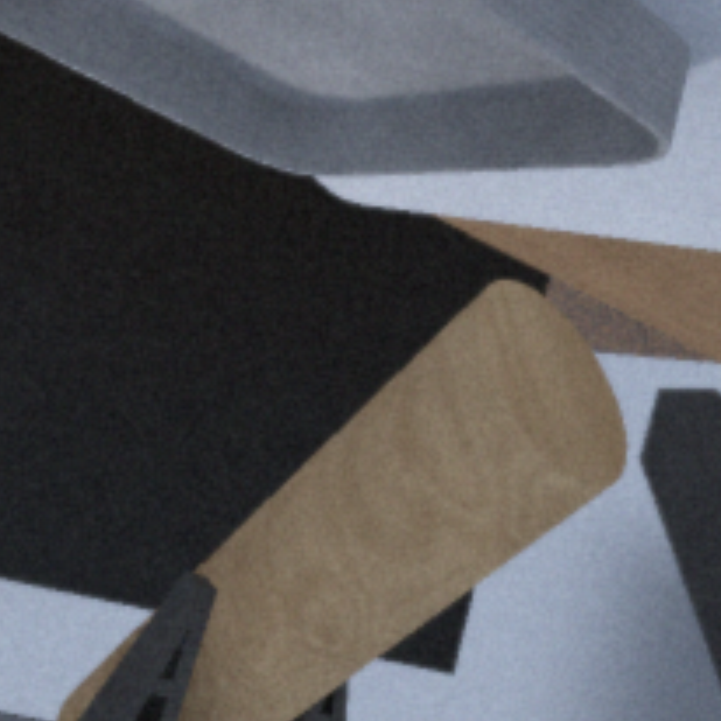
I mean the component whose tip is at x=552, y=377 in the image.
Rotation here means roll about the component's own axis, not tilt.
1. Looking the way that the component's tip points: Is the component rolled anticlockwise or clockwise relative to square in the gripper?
Clockwise
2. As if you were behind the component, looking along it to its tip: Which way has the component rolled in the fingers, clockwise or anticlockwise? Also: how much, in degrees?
Clockwise, 6.2 deg
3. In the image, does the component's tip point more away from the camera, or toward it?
Toward
